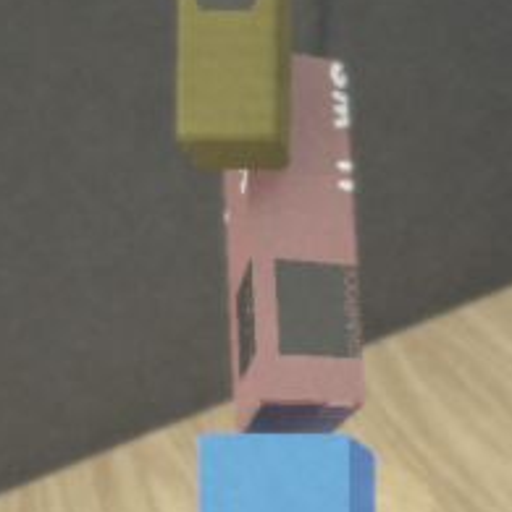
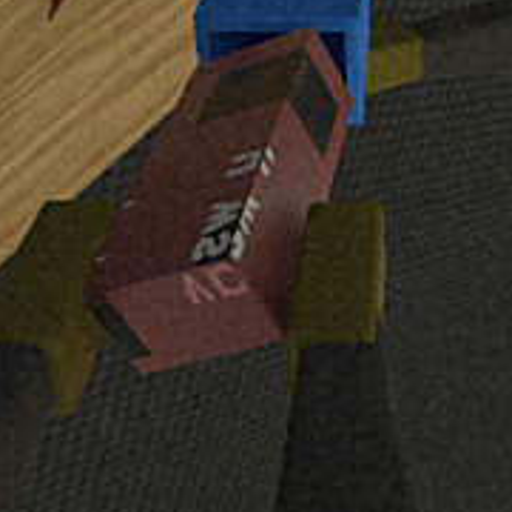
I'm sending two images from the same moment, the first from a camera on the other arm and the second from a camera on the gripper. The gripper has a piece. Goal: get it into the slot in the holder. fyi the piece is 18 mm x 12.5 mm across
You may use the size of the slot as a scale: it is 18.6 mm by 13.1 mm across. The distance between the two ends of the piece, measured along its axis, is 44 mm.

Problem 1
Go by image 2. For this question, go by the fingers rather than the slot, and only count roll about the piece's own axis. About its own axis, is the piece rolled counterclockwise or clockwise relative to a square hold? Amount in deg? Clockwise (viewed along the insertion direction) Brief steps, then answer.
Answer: Across its tip, its midline runs from (256, 46) to (295, 114)
Square in the fingers, that would run from (272, 44) to (279, 116)
So it's rolled about 23° counterclockwise
=> 23 deg counterclockwise
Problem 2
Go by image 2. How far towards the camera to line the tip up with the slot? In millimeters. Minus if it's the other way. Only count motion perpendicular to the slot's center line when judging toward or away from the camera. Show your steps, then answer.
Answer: Image 2: tip at (276, 81), slot at (280, 73)
Image 1: tip at (297, 422), slot at (295, 442)
Let g be the gap along the axis, d the offset away from image 2's camera, and s the offset to the right in image 2
s ≈ -0.3 mm
In image 2 it looks 1.1 mm out along the axis: 0.48 g + 0.88 d = 1.1
In image 1 it looks 2.5 mm out along the axis: 1.0 g - 0.05 d + 0.09 s = 2.5
Solving: g = 2.5 mm, d = -0.1 mm
=> -0.1
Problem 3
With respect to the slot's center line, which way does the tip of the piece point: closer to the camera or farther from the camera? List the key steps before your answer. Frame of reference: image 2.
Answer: If it were straight, the piece would be seen about 29° from end-on
It's seen about 35° from end-on
Its back end leans 35 - 29 = 6° farther from the camera, so its tip points closer to the camera
=> closer
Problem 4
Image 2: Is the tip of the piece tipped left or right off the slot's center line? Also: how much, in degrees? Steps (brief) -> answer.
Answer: Tip at (276, 81)
30 mm back along its center line: (219, 225)
If it were straight, that would be at (245, 209)
The difference has a component of 22.3 px left
At about 9.08 px/mm, that's 22.3 / 9.08 = 2.5 mm
Its back end leans asin(2.5 / 30) = 5° that way, so its tip points right
=> 5 deg right
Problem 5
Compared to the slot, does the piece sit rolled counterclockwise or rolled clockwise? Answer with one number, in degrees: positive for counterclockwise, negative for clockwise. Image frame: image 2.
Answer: 24
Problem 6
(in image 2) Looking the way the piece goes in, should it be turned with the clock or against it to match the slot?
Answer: With it
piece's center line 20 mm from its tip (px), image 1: (289, 270)
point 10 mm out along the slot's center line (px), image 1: (295, 363)
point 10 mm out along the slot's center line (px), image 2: (271, 109)
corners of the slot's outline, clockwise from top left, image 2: (207, 31), (345, 31), (348, 114), (217, 114)
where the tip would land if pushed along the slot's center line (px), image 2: (278, 72)
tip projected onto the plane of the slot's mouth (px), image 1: (297, 443)
